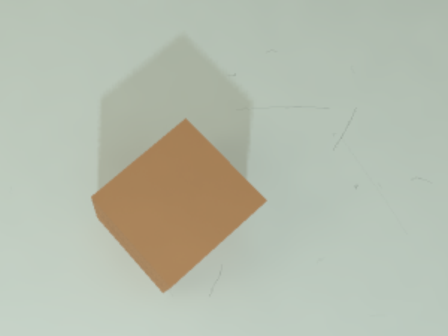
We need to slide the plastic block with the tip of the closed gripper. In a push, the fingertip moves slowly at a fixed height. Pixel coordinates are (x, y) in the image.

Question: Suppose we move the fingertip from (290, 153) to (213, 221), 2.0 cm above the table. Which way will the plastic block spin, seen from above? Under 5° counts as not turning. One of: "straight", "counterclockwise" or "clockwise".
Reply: clockwise
